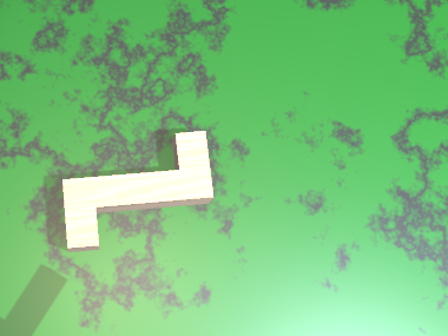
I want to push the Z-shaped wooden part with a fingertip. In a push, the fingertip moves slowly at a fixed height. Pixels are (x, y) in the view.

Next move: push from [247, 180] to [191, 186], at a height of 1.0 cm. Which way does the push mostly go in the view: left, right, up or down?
left

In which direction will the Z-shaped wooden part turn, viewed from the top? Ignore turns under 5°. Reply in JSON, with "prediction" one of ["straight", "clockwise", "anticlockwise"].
{"prediction": "straight"}
